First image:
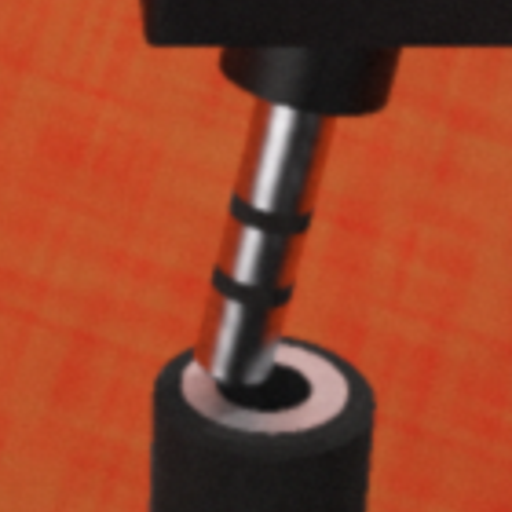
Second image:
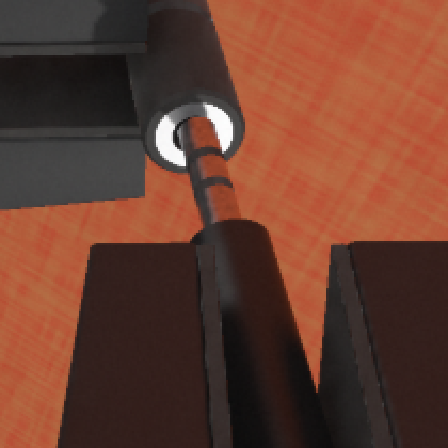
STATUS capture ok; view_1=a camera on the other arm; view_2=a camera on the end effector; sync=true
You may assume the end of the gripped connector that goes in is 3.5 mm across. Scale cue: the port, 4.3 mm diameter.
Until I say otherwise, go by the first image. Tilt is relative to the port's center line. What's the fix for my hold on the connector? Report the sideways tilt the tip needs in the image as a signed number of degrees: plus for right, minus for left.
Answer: 10°
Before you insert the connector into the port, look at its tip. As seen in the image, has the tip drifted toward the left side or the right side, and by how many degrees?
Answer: The left side, 10 degrees
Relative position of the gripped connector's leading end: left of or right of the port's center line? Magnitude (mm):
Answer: Left, 1.5 mm
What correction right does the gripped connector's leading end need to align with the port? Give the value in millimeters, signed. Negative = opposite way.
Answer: +1.5
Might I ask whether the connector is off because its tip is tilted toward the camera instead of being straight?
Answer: Yes
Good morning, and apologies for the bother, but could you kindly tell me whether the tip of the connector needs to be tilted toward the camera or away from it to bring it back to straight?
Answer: Away
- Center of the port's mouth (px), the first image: (264, 387)
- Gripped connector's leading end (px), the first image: (230, 372)
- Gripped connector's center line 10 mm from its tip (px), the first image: (281, 167)
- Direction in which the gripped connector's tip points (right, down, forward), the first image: [-0.18, 0.89, 0.41]
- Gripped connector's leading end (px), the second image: (195, 126)
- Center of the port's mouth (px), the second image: (194, 135)
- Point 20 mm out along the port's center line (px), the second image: (231, 284)
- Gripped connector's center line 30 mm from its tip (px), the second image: (274, 417)
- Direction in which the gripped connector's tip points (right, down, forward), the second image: [-0.14, -0.63, 0.76]
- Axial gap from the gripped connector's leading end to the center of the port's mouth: 0.7 mm
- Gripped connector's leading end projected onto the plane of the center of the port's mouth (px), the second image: (194, 121)
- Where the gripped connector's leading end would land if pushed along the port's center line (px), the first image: (229, 387)
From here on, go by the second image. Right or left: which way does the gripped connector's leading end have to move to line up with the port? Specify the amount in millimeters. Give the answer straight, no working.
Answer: Left, 0.4 mm
